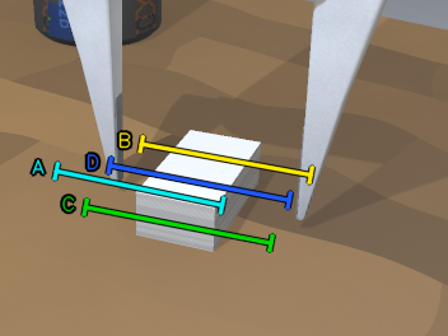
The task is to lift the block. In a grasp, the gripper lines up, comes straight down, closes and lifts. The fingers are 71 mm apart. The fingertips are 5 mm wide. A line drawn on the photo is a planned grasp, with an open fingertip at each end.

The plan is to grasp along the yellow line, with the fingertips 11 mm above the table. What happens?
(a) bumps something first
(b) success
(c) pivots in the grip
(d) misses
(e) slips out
b
